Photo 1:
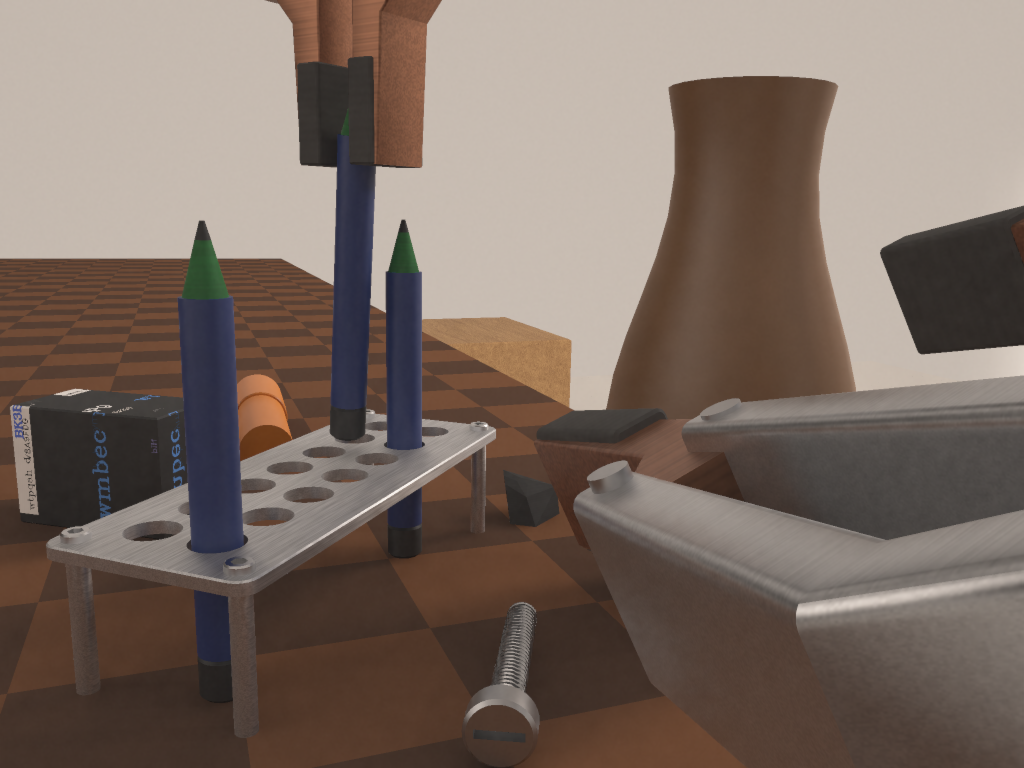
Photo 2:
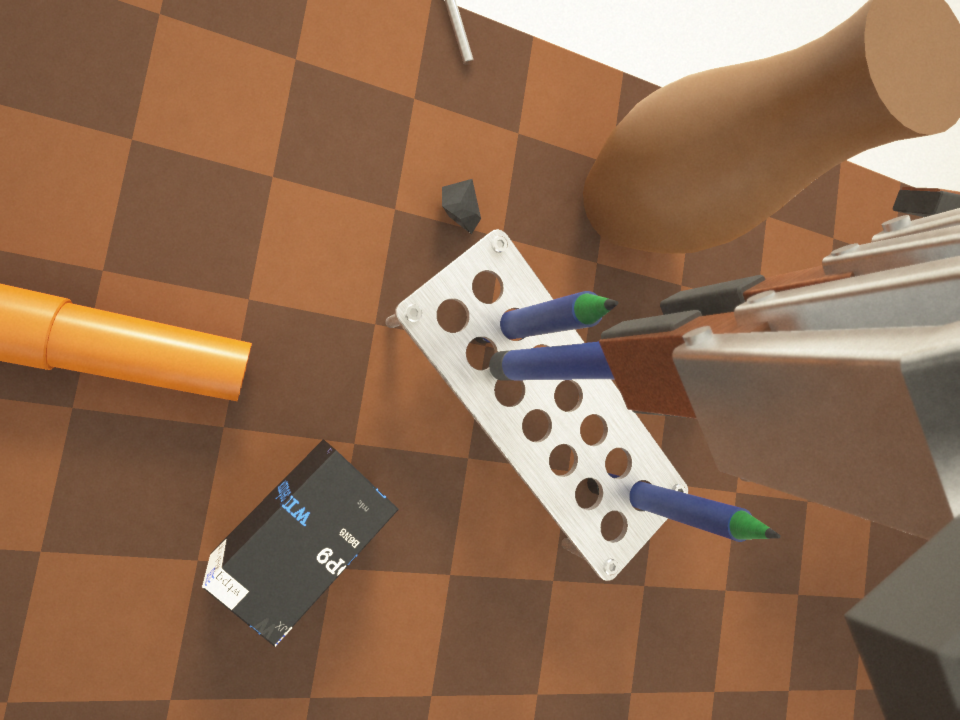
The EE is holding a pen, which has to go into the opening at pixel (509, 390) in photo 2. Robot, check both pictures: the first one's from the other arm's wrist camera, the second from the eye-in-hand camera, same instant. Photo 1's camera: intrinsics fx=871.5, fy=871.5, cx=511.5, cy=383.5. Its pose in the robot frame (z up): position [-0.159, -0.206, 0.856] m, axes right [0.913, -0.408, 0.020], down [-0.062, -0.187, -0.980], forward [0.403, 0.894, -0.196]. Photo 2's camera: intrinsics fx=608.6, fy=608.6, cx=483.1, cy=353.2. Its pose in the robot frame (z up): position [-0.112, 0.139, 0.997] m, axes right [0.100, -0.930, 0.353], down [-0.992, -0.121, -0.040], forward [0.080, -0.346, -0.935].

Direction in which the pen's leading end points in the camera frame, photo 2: [-0.47, 0.04, 0.88]

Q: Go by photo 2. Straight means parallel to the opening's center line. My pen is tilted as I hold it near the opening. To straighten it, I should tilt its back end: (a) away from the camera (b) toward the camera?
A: b

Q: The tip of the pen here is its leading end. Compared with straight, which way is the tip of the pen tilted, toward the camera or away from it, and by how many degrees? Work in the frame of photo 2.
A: Toward the camera, 7.1°
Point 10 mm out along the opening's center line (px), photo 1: (323, 420)
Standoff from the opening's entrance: 3.0 mm
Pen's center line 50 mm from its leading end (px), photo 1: (352, 277)

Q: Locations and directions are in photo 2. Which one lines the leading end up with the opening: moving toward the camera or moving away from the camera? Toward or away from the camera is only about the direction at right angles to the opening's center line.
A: Away
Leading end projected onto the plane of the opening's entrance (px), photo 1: (347, 444)
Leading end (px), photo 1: (347, 435)
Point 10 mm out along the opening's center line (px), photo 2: (520, 390)
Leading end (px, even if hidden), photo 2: (500, 365)
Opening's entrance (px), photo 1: (324, 452)

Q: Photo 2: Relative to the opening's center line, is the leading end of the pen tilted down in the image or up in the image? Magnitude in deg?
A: Down, 0.3°

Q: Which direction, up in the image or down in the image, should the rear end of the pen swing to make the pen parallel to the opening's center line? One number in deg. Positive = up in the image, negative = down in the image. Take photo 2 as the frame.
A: -0.3
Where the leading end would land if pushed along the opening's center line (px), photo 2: (497, 366)

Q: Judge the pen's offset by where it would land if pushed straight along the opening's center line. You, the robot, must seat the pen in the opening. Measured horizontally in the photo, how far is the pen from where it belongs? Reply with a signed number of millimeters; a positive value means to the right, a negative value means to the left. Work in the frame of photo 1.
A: +7.0 mm

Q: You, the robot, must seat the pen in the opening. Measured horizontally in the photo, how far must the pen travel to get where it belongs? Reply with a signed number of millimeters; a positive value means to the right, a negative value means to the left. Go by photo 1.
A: -7.0 mm

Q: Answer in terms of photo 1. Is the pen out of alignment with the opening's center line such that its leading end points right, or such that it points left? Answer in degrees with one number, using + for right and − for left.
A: -2.6

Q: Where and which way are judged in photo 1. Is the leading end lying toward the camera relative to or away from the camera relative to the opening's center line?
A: Away

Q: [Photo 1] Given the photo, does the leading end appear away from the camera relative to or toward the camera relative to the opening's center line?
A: Away
